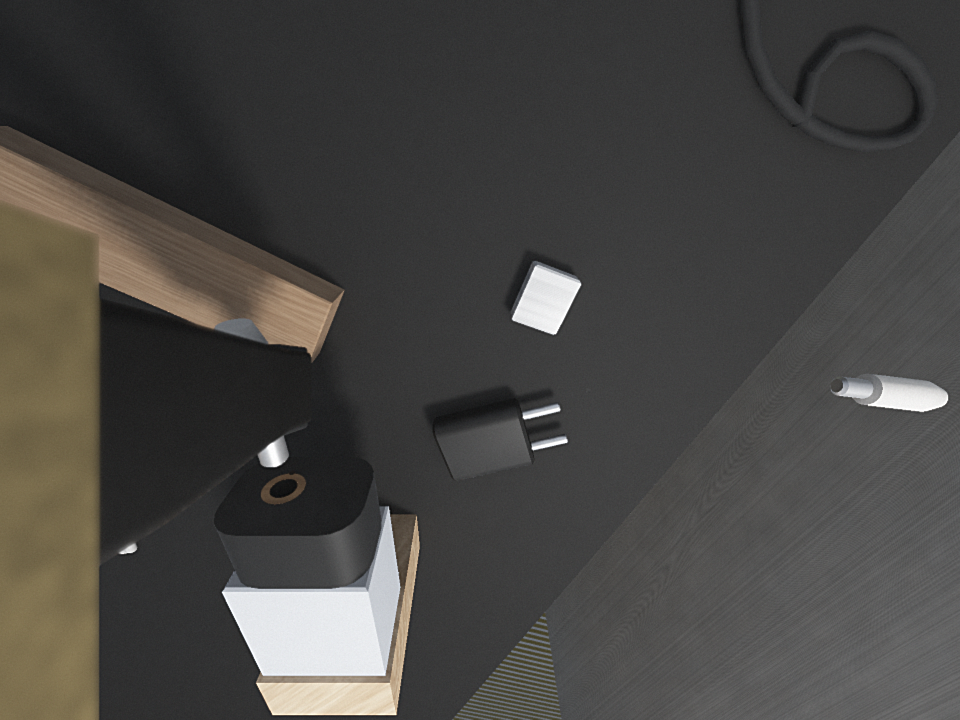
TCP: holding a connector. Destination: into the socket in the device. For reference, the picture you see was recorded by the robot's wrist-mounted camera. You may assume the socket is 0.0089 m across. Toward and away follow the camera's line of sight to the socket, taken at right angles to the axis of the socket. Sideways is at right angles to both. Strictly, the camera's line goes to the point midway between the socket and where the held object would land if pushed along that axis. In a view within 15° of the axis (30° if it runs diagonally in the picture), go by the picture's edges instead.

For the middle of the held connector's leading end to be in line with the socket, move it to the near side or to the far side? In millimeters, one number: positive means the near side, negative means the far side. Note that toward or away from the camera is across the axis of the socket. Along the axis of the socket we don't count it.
0.7

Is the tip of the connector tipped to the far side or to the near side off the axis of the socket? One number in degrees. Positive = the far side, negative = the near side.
0.0

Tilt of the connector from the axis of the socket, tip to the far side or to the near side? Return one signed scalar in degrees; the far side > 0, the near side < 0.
0.0
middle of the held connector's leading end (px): (275, 460)
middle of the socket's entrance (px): (283, 488)
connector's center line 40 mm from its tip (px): (241, 351)
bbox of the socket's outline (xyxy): [269, 478, 297, 498]
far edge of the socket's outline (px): (281, 480)
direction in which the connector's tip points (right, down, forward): [0.00, 0.88, 0.48]
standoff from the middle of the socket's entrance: 11.5 mm
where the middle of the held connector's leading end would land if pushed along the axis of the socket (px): (283, 486)
